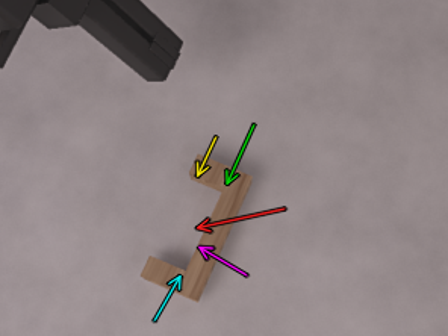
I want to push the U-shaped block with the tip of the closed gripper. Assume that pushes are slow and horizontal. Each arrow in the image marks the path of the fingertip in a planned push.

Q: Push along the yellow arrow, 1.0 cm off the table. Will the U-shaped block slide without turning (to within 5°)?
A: No.
